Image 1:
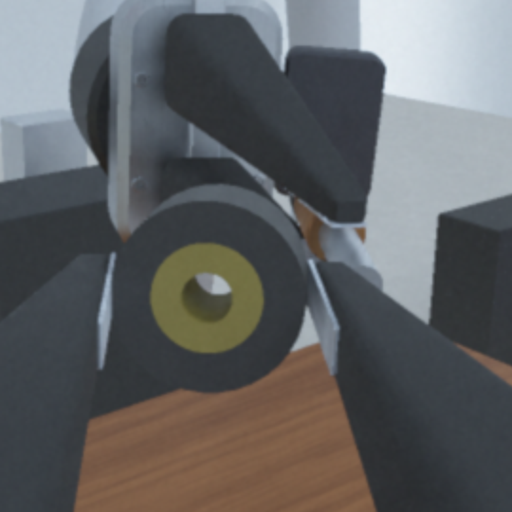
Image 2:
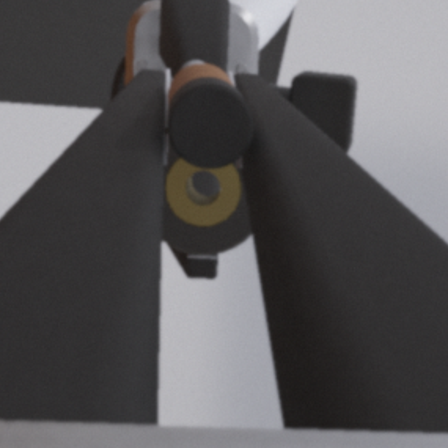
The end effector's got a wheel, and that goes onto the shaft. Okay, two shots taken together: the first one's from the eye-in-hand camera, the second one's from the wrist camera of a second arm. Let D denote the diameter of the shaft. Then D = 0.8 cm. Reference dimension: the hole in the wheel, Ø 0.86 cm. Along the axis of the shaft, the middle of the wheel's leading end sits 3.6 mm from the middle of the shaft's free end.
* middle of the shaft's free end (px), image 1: (362, 285)
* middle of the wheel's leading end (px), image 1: (218, 271)
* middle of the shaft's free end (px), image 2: (195, 77)
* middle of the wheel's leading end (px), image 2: (202, 188)
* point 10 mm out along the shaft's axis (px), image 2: (193, 72)
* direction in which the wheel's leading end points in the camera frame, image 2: [-0.08, -0.06, -0.99]
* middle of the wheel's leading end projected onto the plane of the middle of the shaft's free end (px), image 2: (203, 191)
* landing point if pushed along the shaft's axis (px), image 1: (217, 265)

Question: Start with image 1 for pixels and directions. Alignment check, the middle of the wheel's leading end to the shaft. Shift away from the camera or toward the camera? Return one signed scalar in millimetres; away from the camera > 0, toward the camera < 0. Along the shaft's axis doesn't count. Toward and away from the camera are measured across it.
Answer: 12.6

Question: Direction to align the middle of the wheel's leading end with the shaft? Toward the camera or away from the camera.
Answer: away

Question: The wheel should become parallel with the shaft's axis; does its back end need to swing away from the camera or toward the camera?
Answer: away

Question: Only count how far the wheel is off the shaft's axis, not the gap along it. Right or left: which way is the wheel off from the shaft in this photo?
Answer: It's off to the left.

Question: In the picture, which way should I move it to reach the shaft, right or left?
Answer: right
